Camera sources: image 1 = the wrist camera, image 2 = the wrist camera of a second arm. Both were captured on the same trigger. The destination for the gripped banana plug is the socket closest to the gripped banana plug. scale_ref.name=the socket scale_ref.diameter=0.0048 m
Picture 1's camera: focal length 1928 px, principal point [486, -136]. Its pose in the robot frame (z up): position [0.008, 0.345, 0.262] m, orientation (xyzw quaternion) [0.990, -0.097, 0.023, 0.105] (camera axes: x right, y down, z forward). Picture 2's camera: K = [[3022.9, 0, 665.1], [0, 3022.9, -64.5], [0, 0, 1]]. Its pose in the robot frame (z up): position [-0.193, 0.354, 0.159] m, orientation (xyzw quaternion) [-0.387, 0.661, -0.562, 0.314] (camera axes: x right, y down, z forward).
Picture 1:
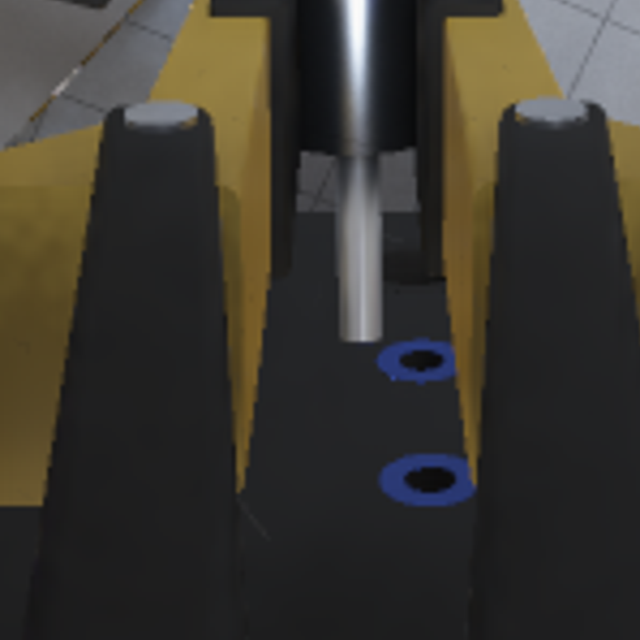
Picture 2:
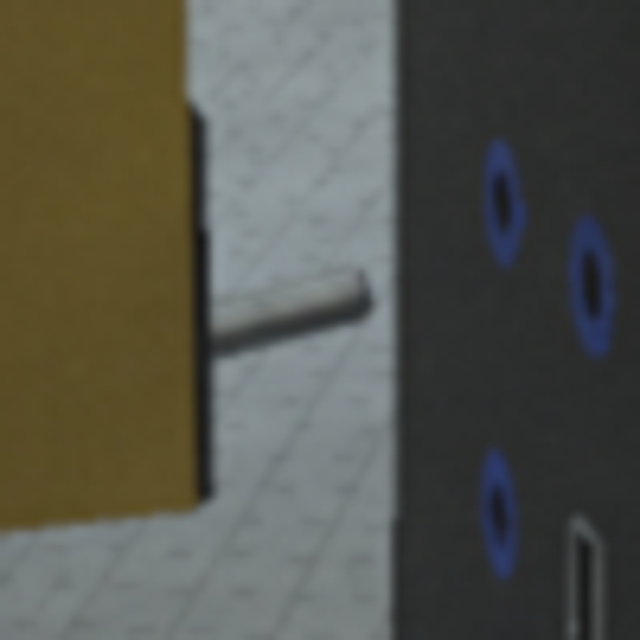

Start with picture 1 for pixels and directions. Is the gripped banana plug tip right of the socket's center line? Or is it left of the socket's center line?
Left

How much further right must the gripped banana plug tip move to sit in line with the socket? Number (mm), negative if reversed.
+6.4

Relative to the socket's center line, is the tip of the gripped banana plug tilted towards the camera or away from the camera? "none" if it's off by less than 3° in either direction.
Towards

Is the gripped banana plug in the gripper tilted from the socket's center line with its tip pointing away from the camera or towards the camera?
Towards

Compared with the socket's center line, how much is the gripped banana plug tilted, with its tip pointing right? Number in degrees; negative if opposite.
+1

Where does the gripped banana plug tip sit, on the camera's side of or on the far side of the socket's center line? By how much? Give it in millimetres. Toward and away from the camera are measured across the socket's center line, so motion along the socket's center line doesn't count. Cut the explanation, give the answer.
Far side, 3.8 mm
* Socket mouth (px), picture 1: [430, 479]
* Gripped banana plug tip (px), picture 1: [361, 343]
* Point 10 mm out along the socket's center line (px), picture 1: [431, 377]
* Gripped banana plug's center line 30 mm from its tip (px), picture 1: [356, 13]
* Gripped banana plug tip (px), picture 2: [367, 290]
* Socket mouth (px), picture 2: [502, 203]
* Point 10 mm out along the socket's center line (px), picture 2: [368, 212]
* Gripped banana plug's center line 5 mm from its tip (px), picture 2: [298, 309]
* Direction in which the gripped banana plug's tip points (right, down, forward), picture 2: [0.93, -0.23, 0.29]
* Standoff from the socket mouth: 11.6 mm
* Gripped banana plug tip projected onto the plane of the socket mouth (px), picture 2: [526, 278]
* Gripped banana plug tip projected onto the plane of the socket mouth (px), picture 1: [361, 459]
